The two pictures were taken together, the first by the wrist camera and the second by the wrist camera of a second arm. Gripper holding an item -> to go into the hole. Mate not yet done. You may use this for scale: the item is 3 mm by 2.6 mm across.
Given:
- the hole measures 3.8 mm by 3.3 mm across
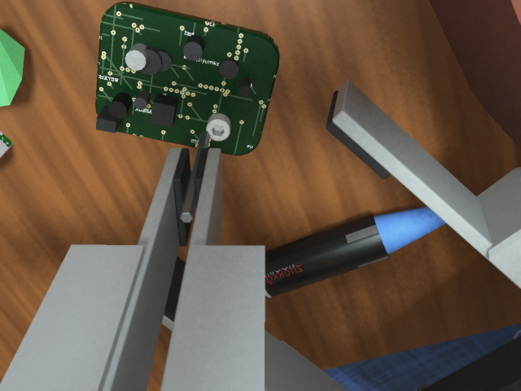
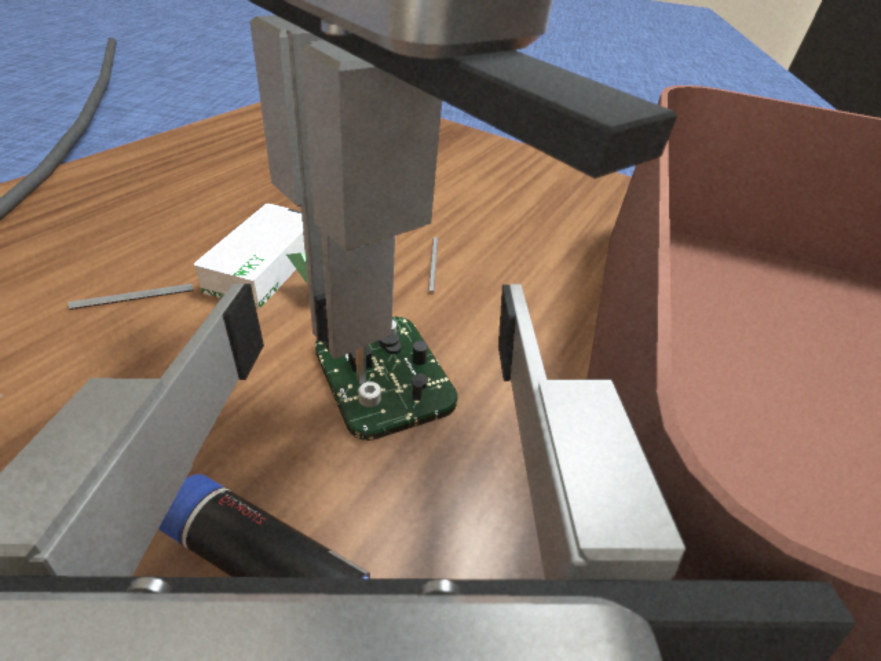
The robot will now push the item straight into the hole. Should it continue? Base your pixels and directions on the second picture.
No. Turn the item 13° clockwise, as seen from its back end. Move the item 3 mm to the right and 3 mm toward the viewer. Then push it straight in.
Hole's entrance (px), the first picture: (218, 130)
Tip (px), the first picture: (205, 135)
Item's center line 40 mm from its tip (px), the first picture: (187, 212)
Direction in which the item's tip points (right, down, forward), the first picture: [0.01, -0.53, 0.85]
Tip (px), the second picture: (361, 380)
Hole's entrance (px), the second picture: (369, 389)
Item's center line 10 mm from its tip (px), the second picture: (361, 358)
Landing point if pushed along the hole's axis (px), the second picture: (361, 383)
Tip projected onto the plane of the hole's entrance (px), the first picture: (205, 133)
